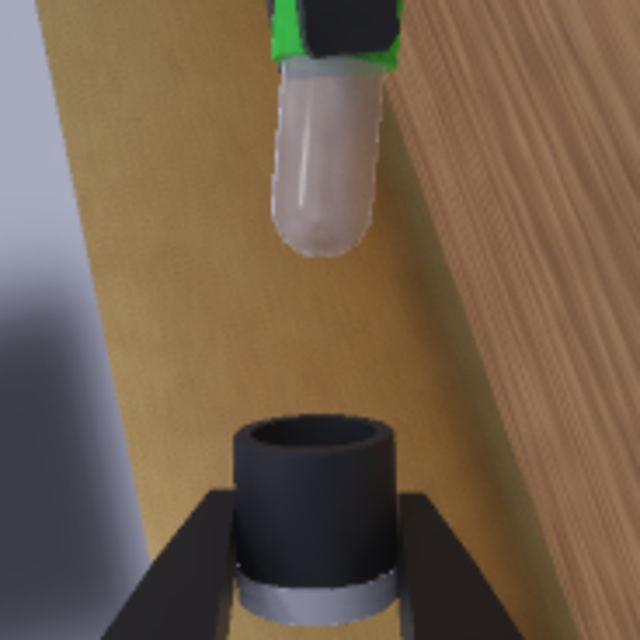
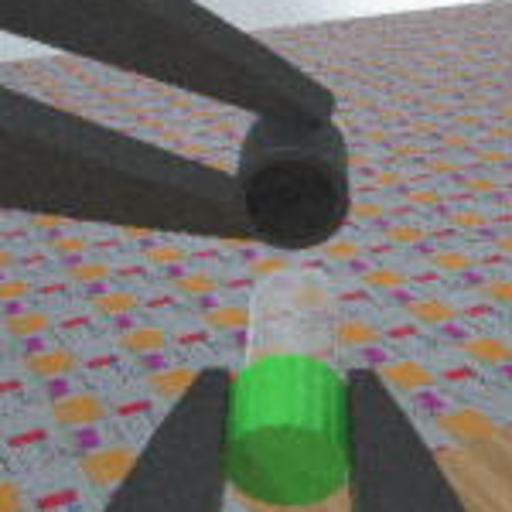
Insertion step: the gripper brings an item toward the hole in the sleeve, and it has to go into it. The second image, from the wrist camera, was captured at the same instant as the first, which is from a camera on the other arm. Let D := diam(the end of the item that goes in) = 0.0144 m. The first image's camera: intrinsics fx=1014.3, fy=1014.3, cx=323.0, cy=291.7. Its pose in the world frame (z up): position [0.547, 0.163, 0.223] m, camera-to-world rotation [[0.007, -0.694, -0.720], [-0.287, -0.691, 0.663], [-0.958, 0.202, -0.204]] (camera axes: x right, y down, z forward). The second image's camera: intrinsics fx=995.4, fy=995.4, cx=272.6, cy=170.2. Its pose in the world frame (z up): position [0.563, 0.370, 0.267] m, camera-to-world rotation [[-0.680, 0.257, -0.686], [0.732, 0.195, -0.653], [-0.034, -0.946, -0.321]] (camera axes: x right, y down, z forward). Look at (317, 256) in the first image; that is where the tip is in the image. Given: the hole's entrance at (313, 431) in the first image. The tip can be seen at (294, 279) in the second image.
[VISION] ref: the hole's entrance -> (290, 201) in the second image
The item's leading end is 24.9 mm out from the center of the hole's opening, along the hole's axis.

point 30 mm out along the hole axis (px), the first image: (308, 222)
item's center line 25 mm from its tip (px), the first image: (332, 80)
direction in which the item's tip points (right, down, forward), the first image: [-0.08, 0.99, 0.08]
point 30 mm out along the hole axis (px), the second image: (283, 288)
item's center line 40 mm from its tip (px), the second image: (285, 464)
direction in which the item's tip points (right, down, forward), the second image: [0.05, -0.56, 0.83]
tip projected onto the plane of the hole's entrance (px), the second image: (299, 207)
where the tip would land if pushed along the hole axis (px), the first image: (321, 428)
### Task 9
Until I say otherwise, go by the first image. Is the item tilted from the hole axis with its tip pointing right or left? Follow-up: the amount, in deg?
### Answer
left, 6.1°
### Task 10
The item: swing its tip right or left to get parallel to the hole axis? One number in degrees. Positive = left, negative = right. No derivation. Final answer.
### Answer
-6.1
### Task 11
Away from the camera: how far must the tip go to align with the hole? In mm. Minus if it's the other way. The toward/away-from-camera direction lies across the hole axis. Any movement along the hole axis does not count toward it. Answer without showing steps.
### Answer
-1.9
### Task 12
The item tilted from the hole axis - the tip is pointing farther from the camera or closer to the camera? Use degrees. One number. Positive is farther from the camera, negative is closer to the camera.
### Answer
-1.4
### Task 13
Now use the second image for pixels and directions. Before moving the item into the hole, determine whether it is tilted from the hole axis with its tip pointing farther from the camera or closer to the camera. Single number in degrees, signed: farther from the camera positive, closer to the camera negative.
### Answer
-6.3
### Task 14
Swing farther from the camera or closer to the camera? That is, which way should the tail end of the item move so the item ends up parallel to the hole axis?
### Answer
closer
